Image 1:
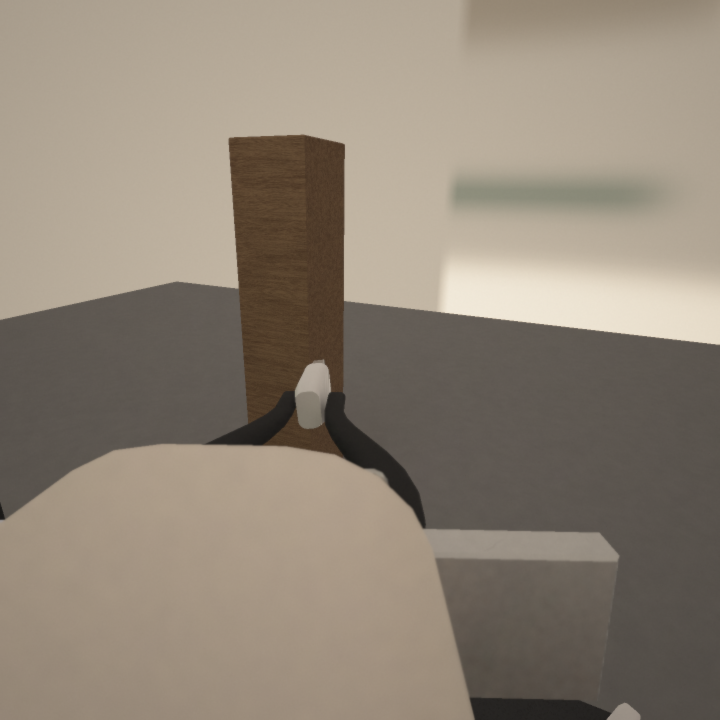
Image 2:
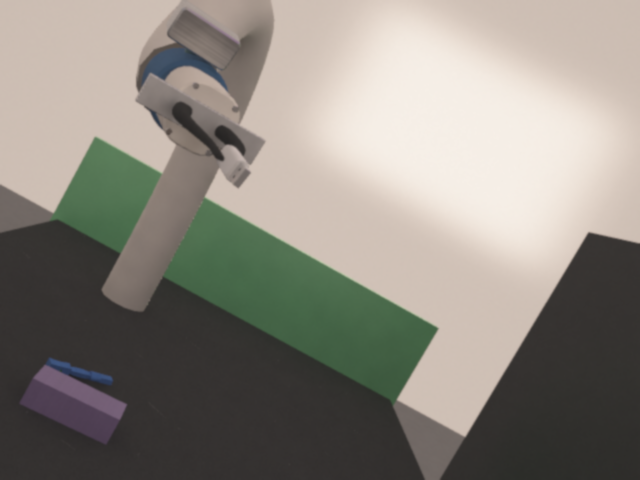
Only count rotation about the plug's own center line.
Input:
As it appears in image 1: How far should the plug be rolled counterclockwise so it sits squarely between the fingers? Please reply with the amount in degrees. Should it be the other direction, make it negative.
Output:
-6.8
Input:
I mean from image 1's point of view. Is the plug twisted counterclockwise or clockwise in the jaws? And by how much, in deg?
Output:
6.8 degrees counterclockwise
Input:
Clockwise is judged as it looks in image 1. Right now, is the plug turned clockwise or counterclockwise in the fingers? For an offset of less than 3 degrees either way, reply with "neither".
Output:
Counterclockwise
